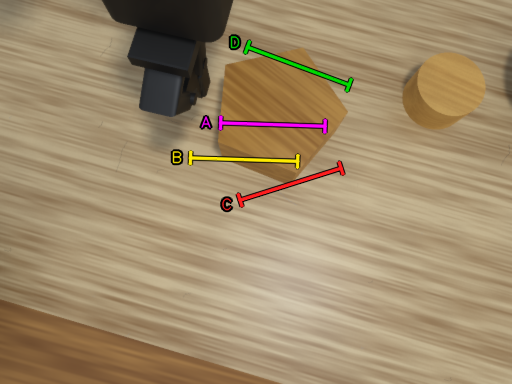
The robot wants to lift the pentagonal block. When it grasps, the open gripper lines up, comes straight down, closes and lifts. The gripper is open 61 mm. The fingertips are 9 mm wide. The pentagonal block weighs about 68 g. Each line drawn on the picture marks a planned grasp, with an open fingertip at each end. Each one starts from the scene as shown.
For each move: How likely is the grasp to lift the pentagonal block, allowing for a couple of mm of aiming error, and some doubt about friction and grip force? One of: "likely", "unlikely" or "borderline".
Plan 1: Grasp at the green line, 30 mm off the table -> unlikely
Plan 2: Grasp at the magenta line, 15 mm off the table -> unlikely
